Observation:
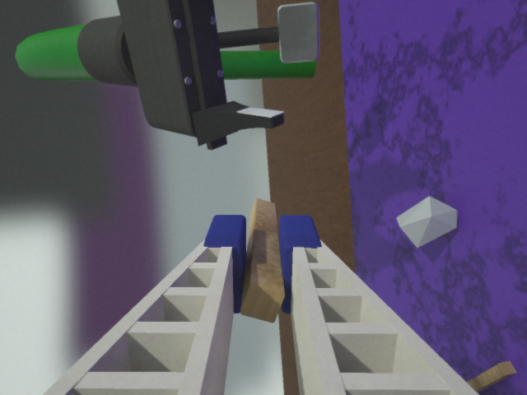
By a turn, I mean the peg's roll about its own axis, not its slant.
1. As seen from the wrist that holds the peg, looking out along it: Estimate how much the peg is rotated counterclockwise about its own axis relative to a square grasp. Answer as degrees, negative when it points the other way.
-17.2
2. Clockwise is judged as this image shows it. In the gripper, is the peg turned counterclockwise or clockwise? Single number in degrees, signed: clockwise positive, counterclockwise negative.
17.2
